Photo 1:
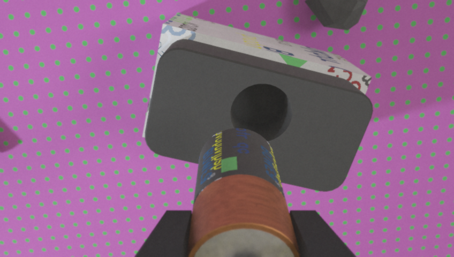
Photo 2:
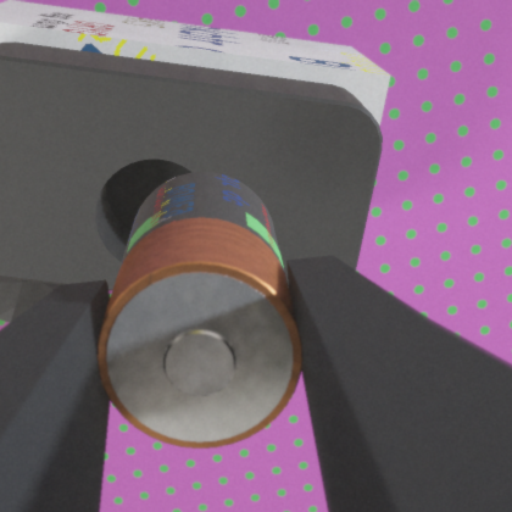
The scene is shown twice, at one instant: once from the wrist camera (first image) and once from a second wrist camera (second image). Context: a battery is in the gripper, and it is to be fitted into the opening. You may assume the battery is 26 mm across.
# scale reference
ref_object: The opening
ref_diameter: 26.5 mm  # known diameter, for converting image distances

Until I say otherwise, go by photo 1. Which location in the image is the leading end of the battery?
(236, 162)
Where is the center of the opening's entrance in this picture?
(261, 113)
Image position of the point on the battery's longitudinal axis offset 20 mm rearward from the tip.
(238, 195)
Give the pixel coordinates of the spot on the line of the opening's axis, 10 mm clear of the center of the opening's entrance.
(263, 122)
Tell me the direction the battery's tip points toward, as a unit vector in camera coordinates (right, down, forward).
[-0.01, -0.40, 0.92]
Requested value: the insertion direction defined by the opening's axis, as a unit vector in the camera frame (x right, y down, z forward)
[0.00, -0.37, 0.93]
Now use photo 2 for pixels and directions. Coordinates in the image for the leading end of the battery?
(203, 242)
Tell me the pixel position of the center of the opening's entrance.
(154, 217)
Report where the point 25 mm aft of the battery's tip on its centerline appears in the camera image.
(201, 290)
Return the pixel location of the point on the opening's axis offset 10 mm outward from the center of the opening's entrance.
(152, 232)
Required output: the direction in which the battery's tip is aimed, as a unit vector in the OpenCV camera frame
[0.01, -0.35, 0.94]
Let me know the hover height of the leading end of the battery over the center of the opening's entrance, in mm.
35.2
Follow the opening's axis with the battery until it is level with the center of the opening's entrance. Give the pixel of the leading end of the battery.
(203, 189)
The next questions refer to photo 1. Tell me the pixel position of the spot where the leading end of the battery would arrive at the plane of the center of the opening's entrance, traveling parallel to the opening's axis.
(234, 125)
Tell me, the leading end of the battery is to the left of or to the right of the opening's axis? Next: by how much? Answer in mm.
12.0 mm left
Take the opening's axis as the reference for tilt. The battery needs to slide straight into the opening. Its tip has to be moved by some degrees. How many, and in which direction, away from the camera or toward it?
2 degrees, away from the camera.
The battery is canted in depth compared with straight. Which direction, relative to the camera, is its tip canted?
Toward the camera
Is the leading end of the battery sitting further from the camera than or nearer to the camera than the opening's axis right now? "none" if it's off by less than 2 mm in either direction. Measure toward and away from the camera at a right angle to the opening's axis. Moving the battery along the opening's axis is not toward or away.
Further
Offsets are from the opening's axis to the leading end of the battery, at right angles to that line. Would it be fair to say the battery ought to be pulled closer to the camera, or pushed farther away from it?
pulled
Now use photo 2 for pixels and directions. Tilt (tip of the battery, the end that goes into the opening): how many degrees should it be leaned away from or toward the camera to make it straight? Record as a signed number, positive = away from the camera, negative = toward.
-2°
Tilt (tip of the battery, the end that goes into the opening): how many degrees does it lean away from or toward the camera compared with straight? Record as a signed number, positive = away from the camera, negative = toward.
2°
